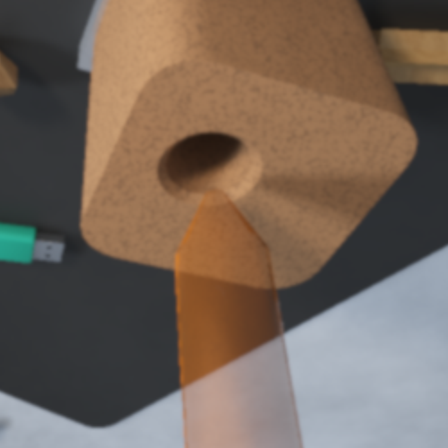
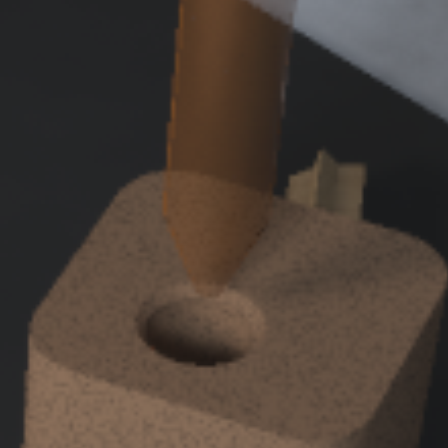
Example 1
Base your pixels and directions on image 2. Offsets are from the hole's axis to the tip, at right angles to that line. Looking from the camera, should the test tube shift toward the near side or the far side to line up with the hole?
Near side
